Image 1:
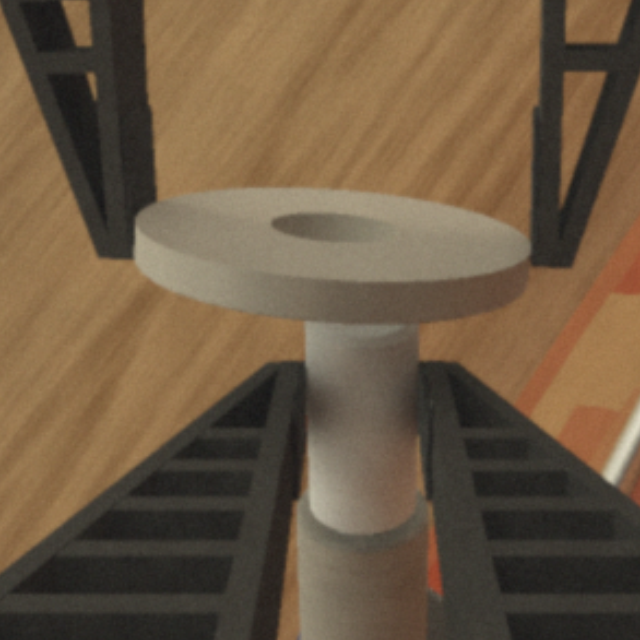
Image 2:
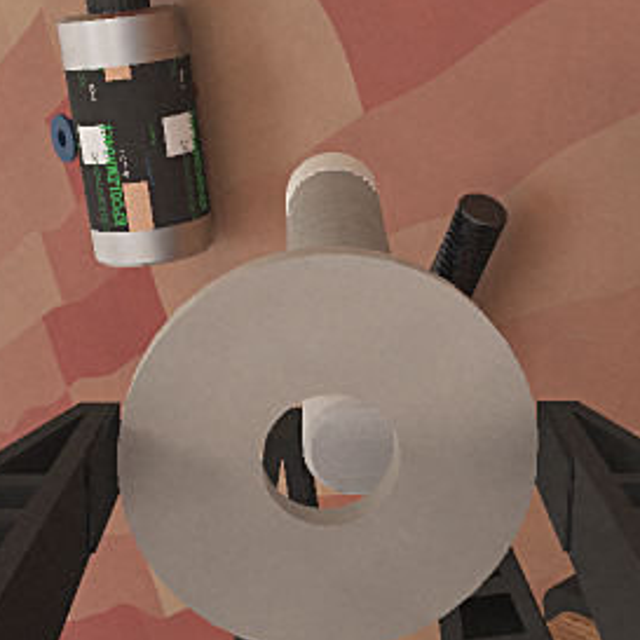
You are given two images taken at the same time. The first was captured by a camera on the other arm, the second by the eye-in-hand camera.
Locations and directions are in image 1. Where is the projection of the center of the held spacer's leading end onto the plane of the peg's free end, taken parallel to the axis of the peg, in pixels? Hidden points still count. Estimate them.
(332, 298)

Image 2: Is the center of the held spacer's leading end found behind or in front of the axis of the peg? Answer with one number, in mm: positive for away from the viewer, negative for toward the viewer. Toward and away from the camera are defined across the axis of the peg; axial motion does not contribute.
-4.3

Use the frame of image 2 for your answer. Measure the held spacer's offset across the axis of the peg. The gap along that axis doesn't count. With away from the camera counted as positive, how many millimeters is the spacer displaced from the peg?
-4.3 mm

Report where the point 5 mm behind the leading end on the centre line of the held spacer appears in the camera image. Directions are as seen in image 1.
(334, 227)

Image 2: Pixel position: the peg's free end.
(360, 451)

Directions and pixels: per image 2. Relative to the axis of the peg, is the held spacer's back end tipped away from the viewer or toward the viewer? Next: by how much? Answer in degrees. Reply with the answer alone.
Toward, 10 deg

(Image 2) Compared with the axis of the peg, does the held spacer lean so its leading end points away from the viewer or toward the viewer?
Away

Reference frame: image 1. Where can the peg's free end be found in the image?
(362, 313)

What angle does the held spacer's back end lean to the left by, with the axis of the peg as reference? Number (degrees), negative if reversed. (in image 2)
-4

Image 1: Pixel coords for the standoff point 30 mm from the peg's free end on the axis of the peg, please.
(361, 87)

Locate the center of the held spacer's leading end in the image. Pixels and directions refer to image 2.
(327, 445)

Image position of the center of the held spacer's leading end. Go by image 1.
(332, 264)

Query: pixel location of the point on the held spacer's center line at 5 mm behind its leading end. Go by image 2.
(330, 460)

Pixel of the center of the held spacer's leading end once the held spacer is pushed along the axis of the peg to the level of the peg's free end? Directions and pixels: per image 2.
(325, 425)

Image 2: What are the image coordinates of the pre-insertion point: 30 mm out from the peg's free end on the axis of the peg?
(376, 601)

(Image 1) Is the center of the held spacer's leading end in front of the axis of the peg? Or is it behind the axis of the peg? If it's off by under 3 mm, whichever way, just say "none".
Behind

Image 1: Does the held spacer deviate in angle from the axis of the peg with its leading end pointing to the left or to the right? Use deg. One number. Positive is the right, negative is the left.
-5

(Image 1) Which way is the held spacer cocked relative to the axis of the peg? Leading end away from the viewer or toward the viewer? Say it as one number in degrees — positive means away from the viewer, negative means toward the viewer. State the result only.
-10

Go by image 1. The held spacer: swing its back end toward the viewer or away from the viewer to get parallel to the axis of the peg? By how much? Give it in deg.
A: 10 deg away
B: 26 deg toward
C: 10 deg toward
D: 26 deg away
C
